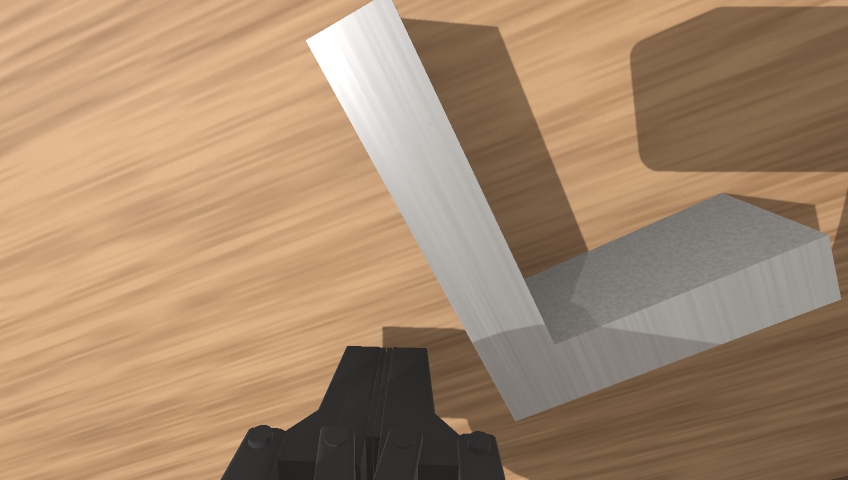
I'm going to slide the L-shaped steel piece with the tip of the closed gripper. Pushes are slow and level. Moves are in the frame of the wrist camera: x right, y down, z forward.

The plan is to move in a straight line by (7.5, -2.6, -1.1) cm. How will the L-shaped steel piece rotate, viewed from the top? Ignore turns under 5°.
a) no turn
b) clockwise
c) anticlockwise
c

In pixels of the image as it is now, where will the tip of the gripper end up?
(672, 297)

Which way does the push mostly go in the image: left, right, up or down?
right

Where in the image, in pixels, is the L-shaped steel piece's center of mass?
(536, 246)

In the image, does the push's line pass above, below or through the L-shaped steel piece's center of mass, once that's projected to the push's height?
Below it

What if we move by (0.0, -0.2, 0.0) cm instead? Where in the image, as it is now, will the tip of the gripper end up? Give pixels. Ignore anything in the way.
(386, 375)

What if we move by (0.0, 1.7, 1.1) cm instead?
(390, 423)

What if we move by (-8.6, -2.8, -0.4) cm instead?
(72, 286)

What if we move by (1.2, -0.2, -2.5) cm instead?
(432, 412)

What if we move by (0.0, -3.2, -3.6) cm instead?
(371, 284)
